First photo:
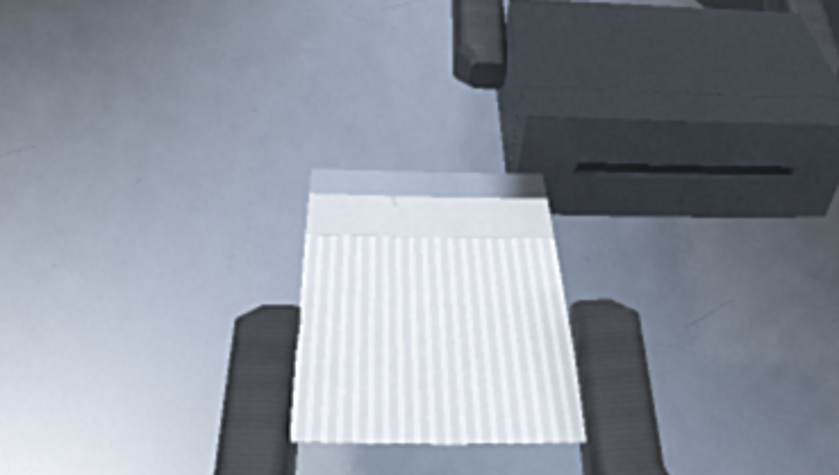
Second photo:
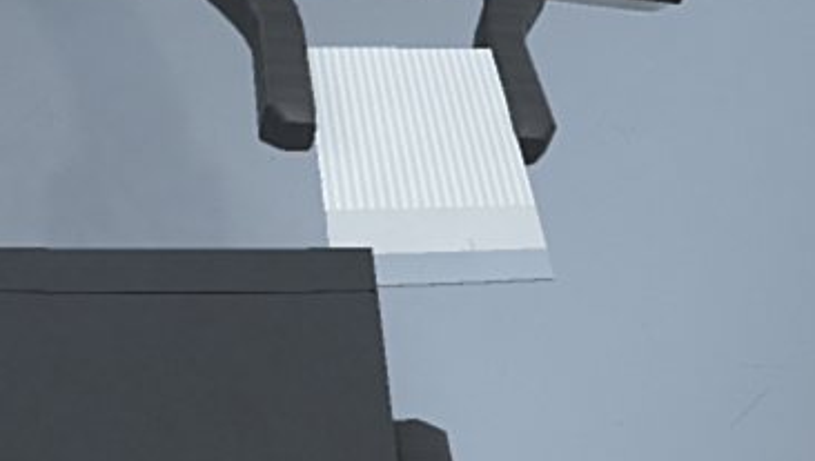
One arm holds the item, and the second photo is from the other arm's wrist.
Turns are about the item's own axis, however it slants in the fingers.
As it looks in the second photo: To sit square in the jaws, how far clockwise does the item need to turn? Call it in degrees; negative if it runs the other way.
4

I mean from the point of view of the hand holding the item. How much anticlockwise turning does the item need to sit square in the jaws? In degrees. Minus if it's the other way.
4

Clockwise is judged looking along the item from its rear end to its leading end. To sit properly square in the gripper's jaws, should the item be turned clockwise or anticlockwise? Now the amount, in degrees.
4 degrees anticlockwise

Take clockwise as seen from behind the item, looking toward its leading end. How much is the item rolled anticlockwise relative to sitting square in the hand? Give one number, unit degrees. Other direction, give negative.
-4
